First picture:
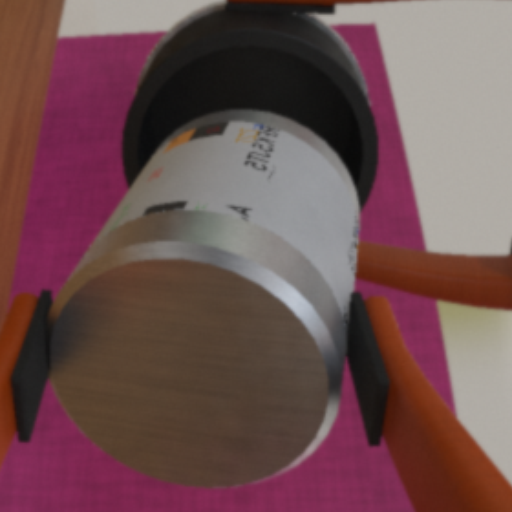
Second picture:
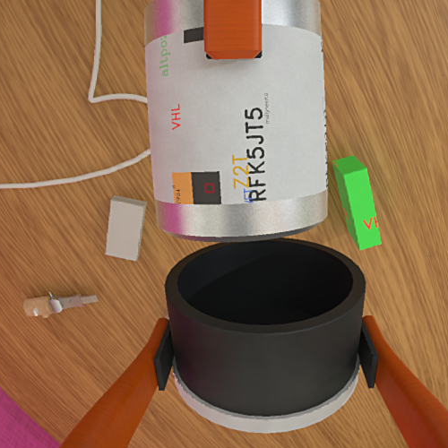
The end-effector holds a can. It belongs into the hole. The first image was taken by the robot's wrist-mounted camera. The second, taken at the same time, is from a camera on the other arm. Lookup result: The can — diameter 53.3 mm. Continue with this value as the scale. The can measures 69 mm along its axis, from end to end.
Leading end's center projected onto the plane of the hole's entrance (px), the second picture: (244, 275)
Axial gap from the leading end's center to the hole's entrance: 19.3 mm

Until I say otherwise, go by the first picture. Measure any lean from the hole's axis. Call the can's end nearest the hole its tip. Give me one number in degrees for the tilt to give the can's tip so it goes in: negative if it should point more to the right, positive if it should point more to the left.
+8°

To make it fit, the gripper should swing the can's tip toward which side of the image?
Left
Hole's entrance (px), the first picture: (249, 156)

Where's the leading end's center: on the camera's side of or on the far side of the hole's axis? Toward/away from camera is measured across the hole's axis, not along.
Far side
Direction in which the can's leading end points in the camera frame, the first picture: [0.24, -0.38, 0.89]
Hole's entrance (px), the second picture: (265, 275)
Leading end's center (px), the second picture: (242, 221)

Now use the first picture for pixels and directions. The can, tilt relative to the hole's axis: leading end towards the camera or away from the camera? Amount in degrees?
Towards, 2°
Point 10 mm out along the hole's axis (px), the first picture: (249, 171)
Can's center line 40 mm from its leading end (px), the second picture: (235, 92)
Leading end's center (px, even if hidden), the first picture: (248, 212)
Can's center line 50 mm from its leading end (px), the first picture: (207, 325)
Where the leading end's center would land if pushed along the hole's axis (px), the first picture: (250, 181)
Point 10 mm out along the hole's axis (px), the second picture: (264, 247)
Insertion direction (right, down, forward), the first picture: [0.11, -0.36, 0.93]
